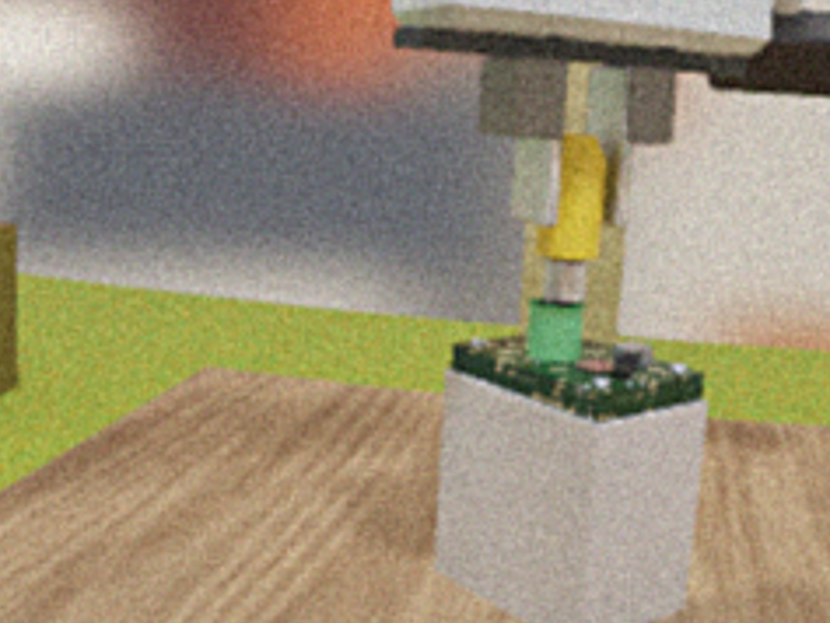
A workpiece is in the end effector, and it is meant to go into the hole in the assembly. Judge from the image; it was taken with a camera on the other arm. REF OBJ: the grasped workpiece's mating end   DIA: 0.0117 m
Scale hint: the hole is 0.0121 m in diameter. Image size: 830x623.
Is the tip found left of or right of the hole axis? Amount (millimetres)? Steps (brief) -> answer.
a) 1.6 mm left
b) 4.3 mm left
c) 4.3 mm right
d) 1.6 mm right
Tip at (562, 303), hole at (557, 303)
Gap along the axis ≈ 0.2 mm
Pushed straight in, it lands at (562, 303)
Its miss has a component of 5.8 px right
Scale that way ≈ 3.53 px/mm
Offset = 5.8 / 3.53 = 1.6 mm
So: d
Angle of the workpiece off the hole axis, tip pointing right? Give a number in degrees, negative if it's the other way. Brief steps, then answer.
Tip at (562, 303)
30 mm back along its center line: (570, 197)
If it were straight, that would be at (570, 197)
The difference has a component of 0.2 px right
At about 3.57 px/mm, that's 0.2 / 3.57 = 0.1 mm
Its upper end leans asin(0.1 / 30) = 0° that way
So: 0
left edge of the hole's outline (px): (535, 301)
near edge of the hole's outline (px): (556, 307)
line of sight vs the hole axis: 79°
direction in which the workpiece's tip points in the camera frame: [-0.07, 0.99, 0.09]
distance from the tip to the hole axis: 1.6 mm
